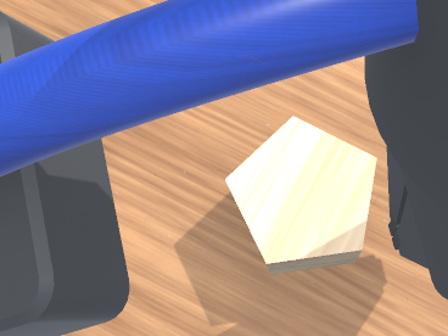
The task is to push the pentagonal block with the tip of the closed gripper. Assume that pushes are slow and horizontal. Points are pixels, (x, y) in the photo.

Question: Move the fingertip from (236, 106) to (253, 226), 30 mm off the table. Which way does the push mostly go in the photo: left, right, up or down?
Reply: down

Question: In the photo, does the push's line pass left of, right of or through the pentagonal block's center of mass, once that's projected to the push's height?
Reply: Left of it

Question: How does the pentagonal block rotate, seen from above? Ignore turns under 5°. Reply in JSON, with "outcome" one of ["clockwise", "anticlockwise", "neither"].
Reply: {"outcome": "anticlockwise"}
